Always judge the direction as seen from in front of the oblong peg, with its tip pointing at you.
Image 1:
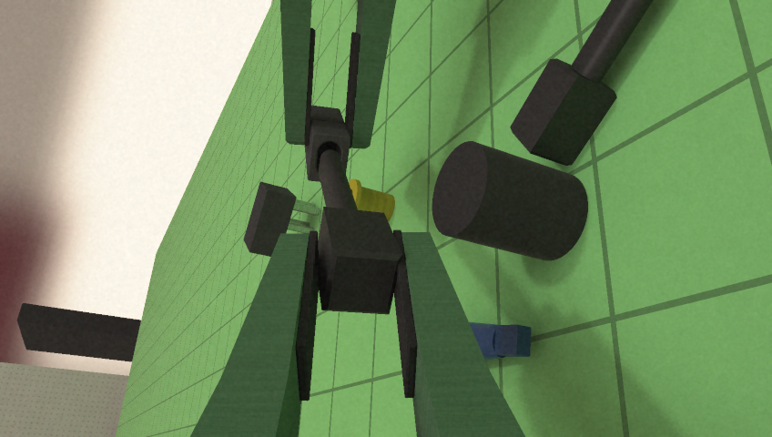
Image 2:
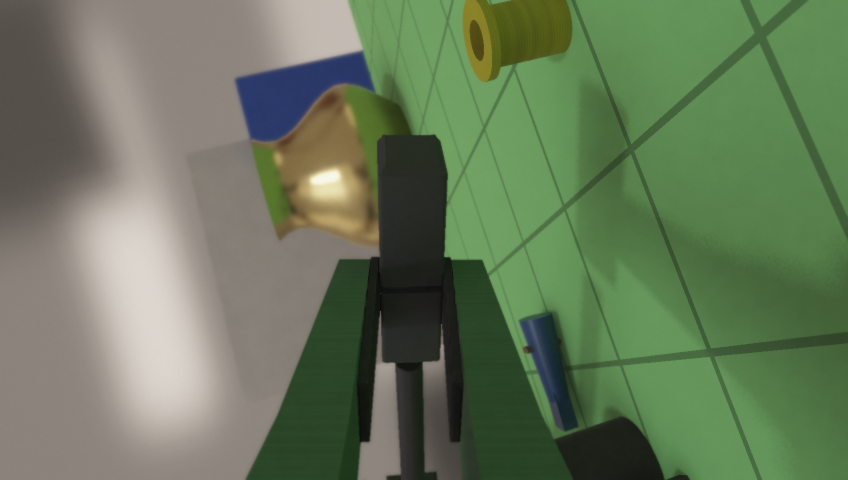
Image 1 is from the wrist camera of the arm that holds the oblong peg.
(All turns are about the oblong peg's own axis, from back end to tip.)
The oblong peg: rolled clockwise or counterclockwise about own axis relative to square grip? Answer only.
counterclockwise
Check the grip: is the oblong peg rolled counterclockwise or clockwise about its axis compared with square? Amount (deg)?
counterclockwise, 10°
